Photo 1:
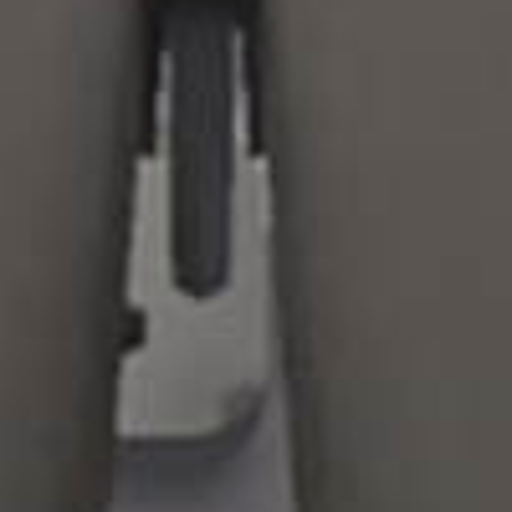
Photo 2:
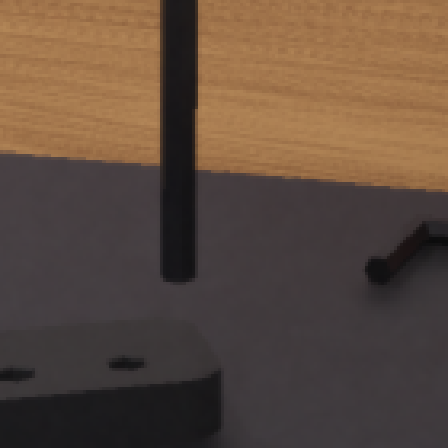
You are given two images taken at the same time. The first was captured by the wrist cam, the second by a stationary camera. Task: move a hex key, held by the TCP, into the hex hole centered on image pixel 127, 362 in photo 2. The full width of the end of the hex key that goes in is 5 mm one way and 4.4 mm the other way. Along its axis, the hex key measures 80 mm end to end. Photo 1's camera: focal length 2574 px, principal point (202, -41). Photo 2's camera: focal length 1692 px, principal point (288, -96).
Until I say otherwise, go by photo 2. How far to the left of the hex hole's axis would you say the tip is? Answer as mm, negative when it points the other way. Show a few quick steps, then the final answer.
Tip at (178, 277), hex hole at (127, 362)
Gap along the axis ≈ 10.7 mm
Pushed straight in, it lands at (179, 358)
Its miss has a component of 51.2 px to the right
Scale that way ≈ 7.72 px/mm
Offset = 51.2 / 7.72 = 6.6 mm
Answer: -6.6
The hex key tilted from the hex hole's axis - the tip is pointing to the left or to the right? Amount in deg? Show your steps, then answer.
Tip at (178, 277)
30 mm back along its center line: (179, 51)
If it were straight, that would be at (176, 49)
The difference has a component of 2.8 px to the right
At about 7.81 px/mm, that's 2.8 / 7.81 = 0.4 mm
Its tail end leans asin(0.4 / 30) = 1° that way, so its tip points to the left
Answer: Left, 1°
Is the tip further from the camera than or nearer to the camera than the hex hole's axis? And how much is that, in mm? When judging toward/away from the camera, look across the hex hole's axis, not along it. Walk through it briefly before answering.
Photo 2: tip at (178, 277), hex hole at (127, 362)
Photo 1: tip at (200, 271), hex hole at (113, 326)
Let g be the gap along the axis, d the offset away from photo 2's camera, and s the offset to the right in photo 2
s ≈ 6.6 mm
In photo 2 it looks 10.4 mm out along the axis: 0.95 g + 0.33 d - 0.01 s = 10.4
In photo 1 it looks 3.5 mm out along the axis: 0.4 g + 0.88 d - 0.25 s = 3.5
Solving: g = 10.7 mm, d = 1.0 mm
Answer: Further, 1.0 mm
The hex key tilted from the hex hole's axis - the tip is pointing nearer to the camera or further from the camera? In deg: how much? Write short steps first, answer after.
If it were straight, the hex key would be seen about 74° from end-on
It's seen about 70° from end-on
Its tail end leans 74 - 70 = 4° nearer to the camera, so its tip points further from the camera
Answer: Further, 4°
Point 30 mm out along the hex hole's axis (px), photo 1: (99, 146)
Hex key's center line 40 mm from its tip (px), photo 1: (201, 24)
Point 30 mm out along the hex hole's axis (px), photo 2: (125, 134)
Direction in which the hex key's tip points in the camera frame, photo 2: [-0.01, 0.99, 0.13]
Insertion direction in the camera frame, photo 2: [0.01, 1.00, 0.07]
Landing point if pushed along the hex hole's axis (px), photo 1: (200, 330)
